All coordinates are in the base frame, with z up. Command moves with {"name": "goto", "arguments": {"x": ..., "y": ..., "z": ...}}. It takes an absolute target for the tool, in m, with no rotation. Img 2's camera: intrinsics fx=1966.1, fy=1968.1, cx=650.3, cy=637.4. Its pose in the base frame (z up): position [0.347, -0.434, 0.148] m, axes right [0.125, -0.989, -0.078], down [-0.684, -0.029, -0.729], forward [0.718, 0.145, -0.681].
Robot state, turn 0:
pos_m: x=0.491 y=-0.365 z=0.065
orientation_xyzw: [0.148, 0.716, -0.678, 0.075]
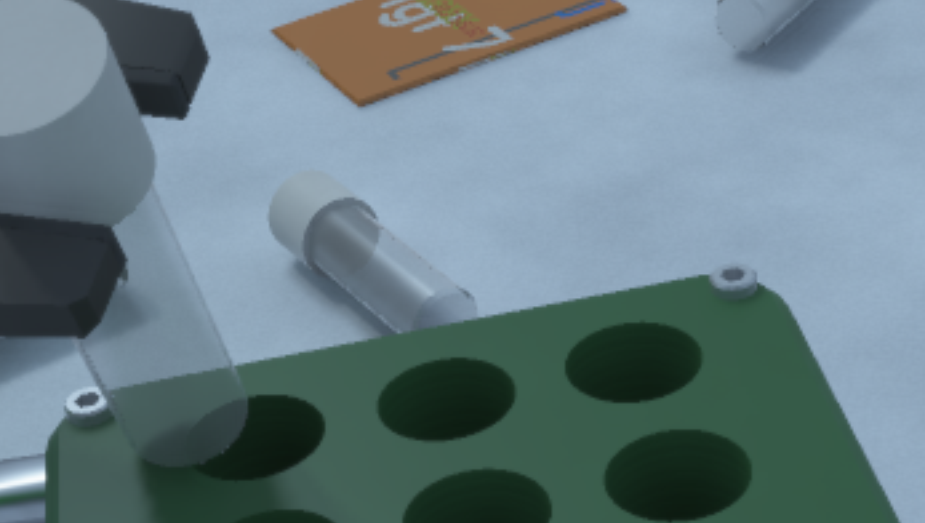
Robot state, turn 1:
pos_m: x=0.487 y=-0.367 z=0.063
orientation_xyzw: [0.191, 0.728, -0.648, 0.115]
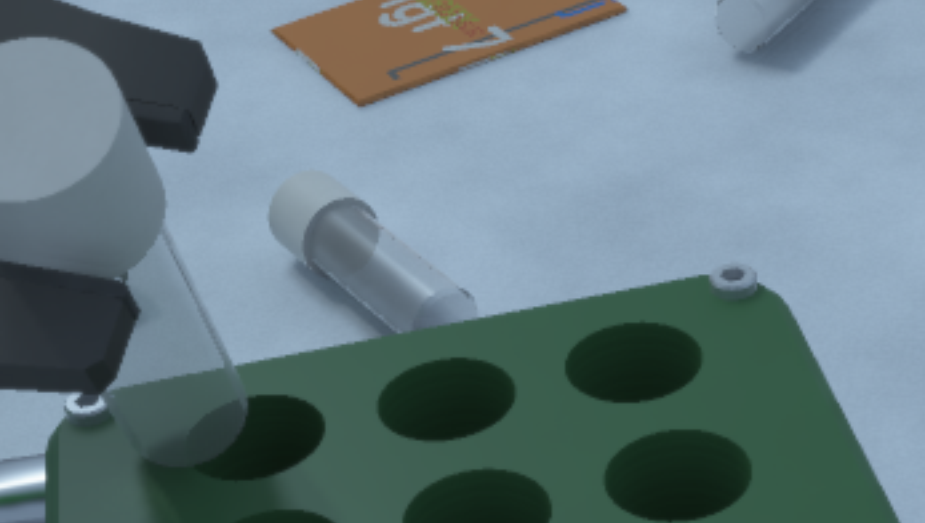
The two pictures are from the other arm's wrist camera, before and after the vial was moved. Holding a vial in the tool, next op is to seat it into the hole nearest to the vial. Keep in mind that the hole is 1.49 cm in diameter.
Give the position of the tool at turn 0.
x=0.491 y=-0.365 z=0.065
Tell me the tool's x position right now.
0.487
